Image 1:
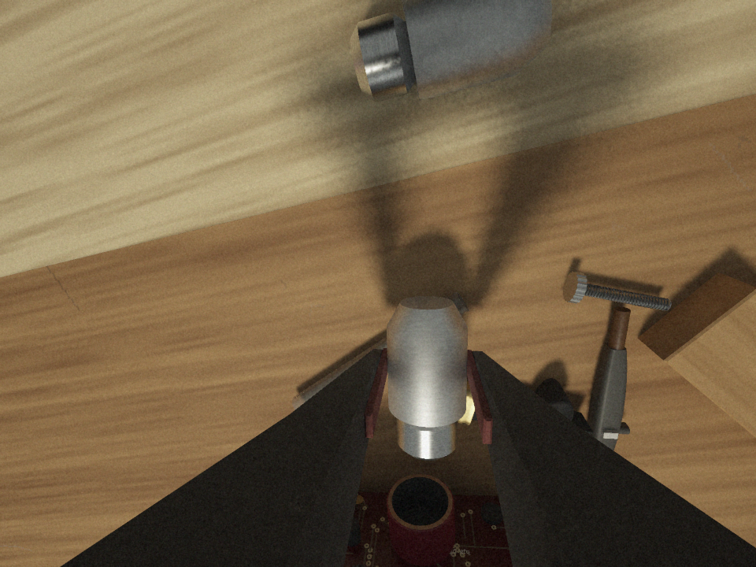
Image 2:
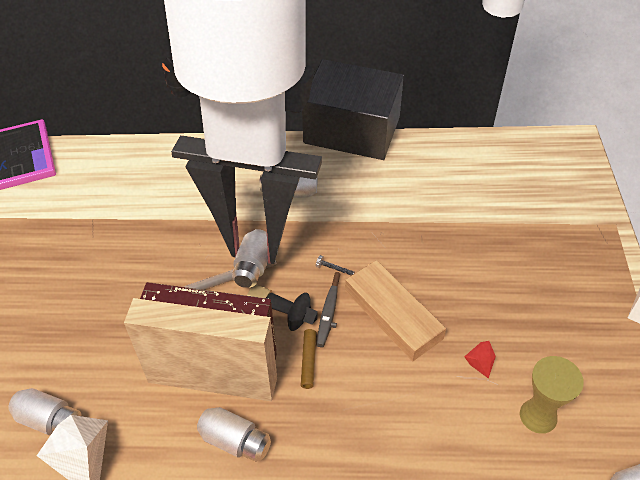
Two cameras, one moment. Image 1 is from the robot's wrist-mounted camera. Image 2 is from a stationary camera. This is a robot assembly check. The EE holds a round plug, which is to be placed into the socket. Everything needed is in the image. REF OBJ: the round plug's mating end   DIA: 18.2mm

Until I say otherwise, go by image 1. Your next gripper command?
Swing the round plug's back end 3 degrees left and 6 degrees to the near side, pivoting on its leading end. Shift the round plug 3.4 mm left and 4.0 mm to the far side. Then push it straight in.
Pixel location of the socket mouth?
(419, 499)
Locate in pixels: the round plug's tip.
(426, 446)
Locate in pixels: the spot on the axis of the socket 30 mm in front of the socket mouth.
(414, 425)
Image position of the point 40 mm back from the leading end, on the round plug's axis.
(426, 320)
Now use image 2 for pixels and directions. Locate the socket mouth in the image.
(229, 314)
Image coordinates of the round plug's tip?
(243, 281)
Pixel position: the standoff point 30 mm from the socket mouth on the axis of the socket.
(240, 278)
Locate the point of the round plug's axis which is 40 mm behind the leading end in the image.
(258, 241)
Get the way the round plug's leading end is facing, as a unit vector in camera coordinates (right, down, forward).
[-0.21, 0.69, -0.69]
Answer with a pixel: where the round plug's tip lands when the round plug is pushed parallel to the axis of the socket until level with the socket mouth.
(234, 312)
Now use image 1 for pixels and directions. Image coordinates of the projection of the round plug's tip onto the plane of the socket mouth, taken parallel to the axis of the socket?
(430, 510)
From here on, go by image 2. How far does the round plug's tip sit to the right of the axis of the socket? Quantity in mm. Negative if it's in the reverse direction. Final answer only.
2.6
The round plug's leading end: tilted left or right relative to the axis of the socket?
left
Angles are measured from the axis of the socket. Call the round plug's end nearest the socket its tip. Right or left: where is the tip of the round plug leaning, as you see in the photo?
left
